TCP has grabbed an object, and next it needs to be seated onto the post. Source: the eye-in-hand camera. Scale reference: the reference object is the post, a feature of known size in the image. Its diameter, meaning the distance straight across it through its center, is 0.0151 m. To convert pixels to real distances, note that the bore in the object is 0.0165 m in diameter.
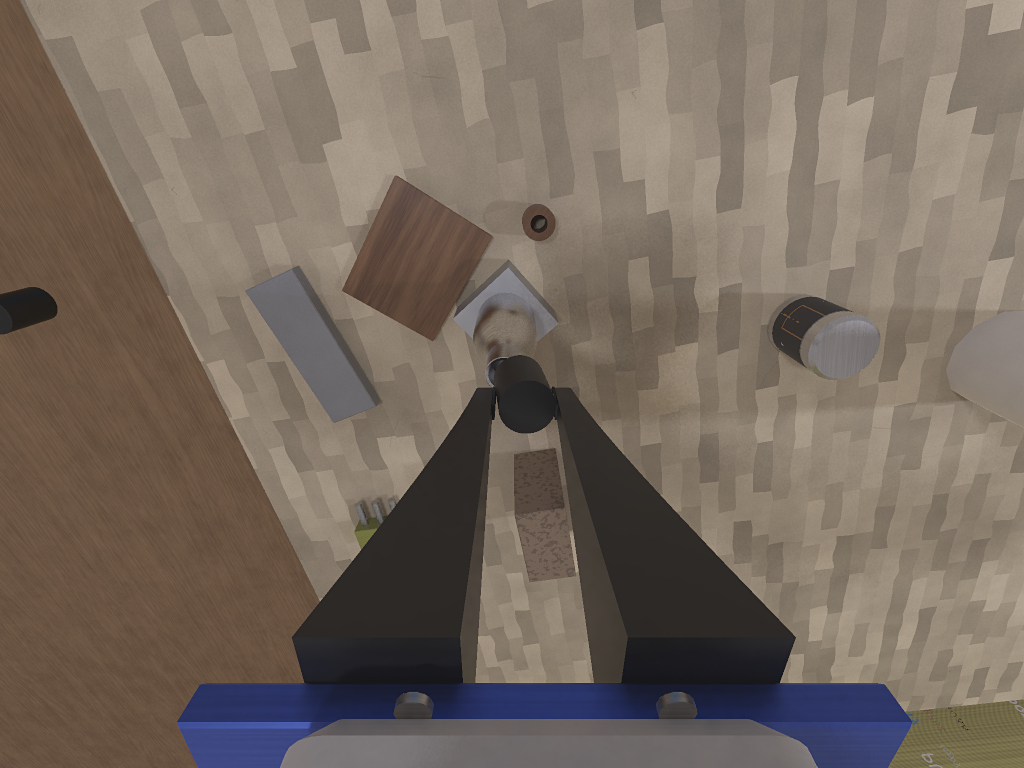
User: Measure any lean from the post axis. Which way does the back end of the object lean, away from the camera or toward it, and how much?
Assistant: Toward the camera, 3.3 degrees.
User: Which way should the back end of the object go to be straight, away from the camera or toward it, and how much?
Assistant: Away from the camera, 3.3 degrees.
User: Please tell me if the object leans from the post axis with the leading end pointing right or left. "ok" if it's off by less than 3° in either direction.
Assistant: left
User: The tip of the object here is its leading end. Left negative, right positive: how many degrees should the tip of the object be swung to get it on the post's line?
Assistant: 5.4°
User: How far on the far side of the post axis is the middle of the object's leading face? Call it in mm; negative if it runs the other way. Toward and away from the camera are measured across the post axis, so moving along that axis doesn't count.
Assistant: 0.1
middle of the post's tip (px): (503, 374)
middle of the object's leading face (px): (518, 378)
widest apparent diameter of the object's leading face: 50 px
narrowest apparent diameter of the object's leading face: 46 px
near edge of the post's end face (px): (503, 357)
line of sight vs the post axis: 23.4°
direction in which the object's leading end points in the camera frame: [-0.09, -0.37, 0.92]
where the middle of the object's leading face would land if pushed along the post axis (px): (518, 375)
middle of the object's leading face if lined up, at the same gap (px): (503, 378)
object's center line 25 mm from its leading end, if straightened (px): (519, 408)
